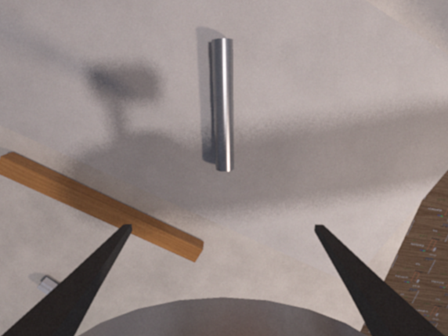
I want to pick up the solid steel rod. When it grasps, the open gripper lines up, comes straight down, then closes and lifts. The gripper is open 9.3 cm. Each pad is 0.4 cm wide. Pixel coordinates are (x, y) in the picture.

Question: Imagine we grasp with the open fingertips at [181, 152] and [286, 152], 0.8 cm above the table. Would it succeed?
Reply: Yes.
